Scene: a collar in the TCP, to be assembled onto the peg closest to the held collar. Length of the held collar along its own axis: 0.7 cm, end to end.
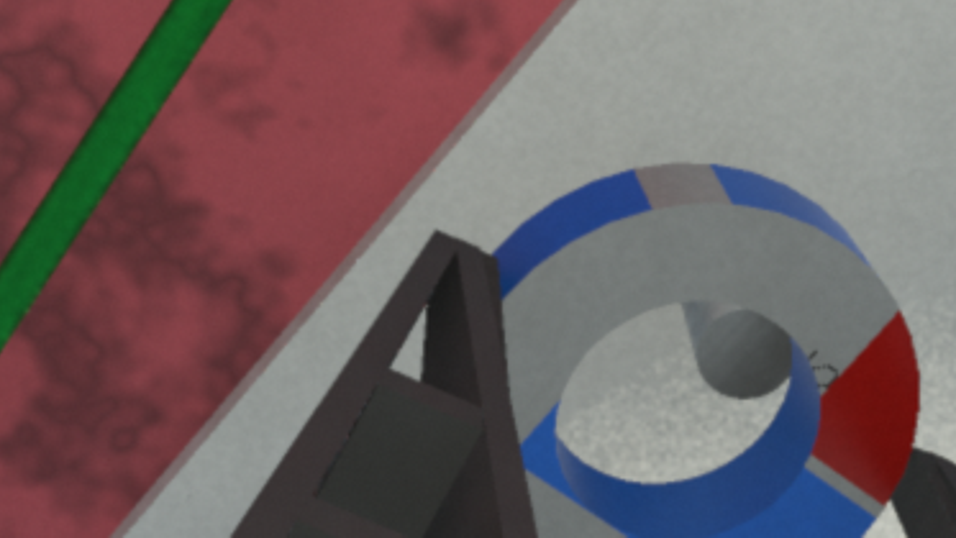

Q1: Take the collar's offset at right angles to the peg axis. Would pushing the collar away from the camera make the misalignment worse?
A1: No
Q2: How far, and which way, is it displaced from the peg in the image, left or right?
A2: 6.1 mm left
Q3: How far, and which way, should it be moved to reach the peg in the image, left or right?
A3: 6.1 mm right
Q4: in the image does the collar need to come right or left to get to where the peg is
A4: right
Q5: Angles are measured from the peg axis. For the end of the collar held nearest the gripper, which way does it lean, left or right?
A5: right
